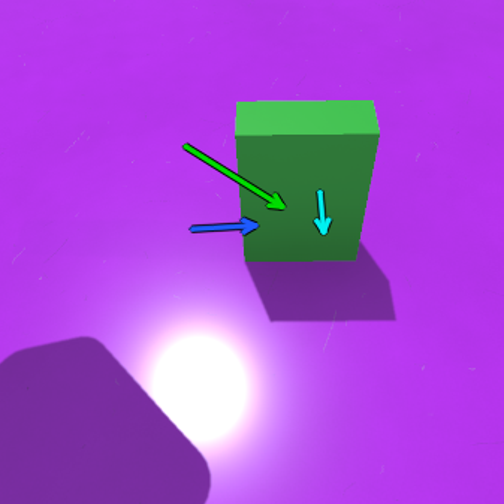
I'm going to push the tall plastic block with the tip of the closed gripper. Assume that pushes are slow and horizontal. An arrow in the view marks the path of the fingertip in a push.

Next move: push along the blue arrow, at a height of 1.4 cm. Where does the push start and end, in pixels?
From (192, 229) to (255, 225)

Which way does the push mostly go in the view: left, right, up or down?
right

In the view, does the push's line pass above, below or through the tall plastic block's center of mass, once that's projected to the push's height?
Through it

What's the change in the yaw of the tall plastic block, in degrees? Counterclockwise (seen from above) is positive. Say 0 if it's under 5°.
0
